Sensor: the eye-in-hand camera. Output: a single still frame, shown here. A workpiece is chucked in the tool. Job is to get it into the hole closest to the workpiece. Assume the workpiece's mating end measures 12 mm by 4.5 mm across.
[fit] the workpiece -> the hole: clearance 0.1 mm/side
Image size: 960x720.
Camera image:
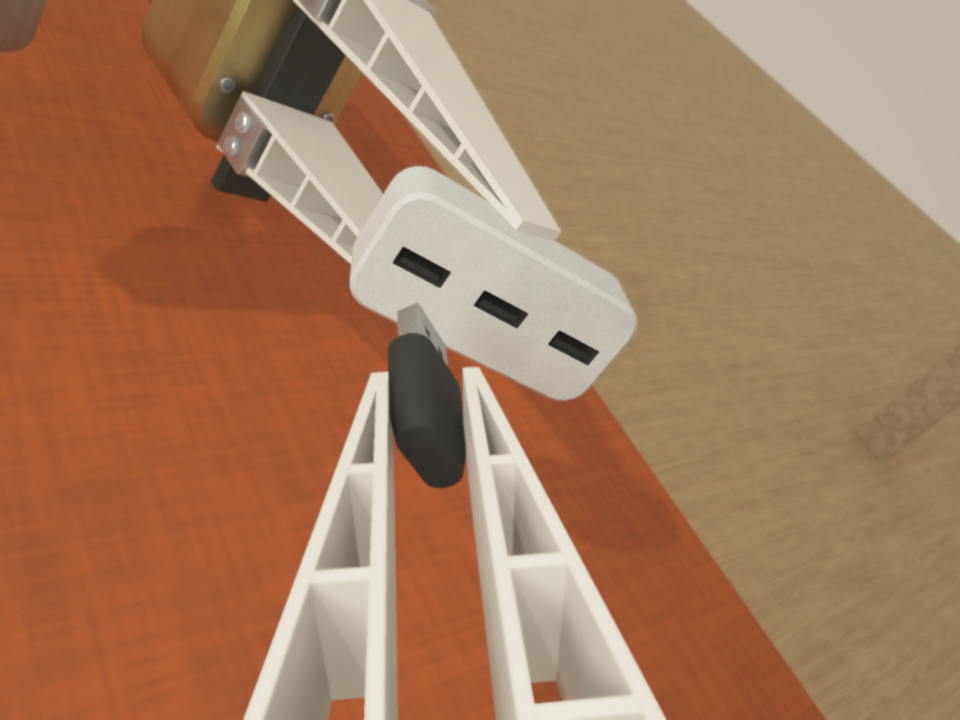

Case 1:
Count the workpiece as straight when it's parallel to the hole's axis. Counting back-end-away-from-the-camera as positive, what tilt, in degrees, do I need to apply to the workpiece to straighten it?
-5.6 degrees
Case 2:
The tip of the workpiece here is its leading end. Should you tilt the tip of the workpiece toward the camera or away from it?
away
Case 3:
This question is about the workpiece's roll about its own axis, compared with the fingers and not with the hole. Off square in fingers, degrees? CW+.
-24.9°
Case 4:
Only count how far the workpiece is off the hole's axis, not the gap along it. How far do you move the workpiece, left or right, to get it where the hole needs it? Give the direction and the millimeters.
0.8 mm right
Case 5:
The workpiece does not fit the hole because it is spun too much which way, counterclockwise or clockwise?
clockwise
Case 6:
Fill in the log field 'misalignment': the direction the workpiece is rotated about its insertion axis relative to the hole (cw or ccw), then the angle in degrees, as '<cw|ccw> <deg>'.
cw 31.7
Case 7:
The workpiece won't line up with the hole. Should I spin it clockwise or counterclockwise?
Spin it 31.7° counterclockwise.
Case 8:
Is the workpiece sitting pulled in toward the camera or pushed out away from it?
Pushed out away from the camera, 1.0 mm.
